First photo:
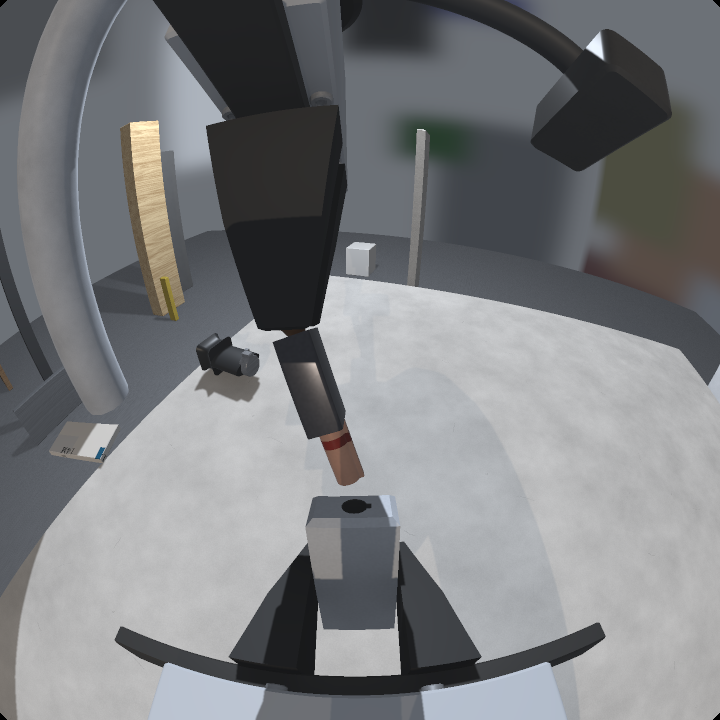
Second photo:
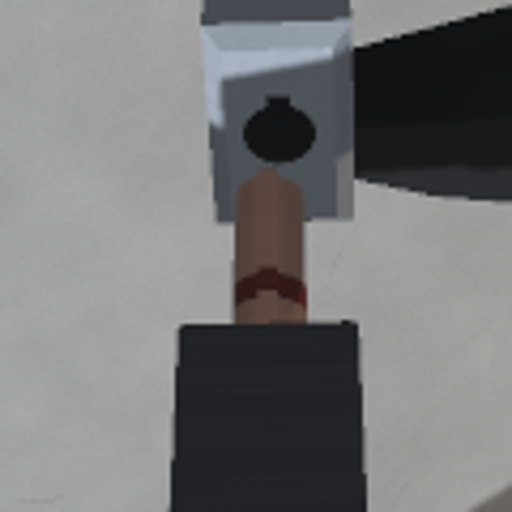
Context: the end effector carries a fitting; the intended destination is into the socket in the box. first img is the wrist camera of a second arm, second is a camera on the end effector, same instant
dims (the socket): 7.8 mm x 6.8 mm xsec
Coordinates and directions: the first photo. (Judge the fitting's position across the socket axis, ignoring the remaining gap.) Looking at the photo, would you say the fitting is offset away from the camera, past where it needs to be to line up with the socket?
Yes
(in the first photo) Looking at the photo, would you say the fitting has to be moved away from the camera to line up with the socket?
No
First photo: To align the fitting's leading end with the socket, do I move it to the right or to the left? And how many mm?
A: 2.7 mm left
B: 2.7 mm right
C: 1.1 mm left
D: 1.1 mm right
D
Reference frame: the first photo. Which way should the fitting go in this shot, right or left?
It should go right.
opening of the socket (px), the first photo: (354,506)
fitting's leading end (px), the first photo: (349,479)
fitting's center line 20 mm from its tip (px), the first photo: (323,412)
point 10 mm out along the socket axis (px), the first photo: (353,475)
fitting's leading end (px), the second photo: (269,194)
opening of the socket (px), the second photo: (279,134)
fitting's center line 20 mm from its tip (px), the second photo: (269,380)
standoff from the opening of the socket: 8.3 mm
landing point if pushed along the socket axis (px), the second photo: (269,144)
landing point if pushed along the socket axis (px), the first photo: (350,504)
